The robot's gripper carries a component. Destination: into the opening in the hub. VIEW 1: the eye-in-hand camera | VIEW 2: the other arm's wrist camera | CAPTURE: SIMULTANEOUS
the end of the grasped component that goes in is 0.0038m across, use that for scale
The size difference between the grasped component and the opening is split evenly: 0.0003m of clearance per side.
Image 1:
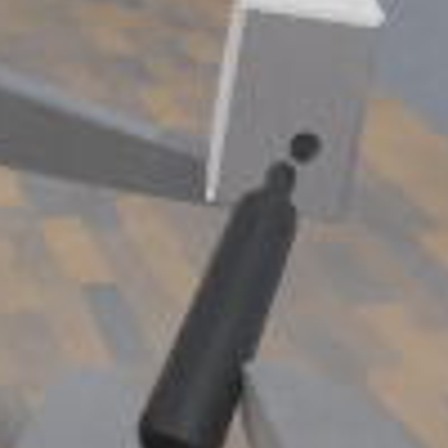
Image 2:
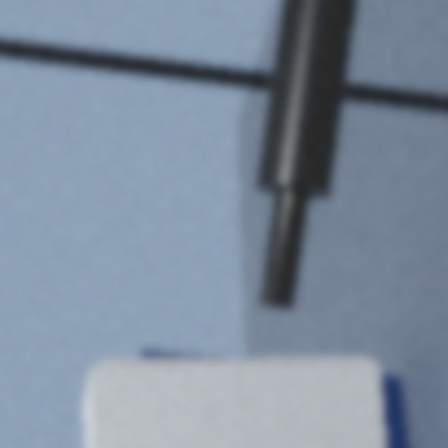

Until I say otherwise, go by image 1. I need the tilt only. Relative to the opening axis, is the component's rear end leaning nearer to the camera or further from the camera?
further

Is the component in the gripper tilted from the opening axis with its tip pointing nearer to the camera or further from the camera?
nearer

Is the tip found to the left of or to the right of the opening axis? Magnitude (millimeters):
left, 3.2 mm

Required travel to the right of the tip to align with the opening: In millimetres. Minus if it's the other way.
3.2

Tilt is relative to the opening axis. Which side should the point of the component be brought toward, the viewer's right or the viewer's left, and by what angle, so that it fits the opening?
The viewer's left, 12°

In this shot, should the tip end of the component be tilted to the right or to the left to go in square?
It should be tilted to the left.
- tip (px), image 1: (282, 174)
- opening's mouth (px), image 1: (304, 148)
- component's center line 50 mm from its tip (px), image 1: (195, 396)
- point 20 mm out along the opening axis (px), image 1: (311, 196)
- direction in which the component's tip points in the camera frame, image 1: [0.31, -0.40, 0.86]
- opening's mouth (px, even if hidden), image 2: (257, 378)
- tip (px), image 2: (276, 307)
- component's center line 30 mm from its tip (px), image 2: (315, 34)
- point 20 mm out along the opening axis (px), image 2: (248, 200)
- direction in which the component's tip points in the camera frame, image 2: [-0.15, 0.99, -0.08]
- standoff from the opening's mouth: 7.1 mm
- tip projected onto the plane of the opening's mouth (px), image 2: (279, 372)
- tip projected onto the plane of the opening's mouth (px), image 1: (281, 158)

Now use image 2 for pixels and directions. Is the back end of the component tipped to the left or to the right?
right

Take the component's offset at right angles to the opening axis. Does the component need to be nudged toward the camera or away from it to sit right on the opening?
Away from it
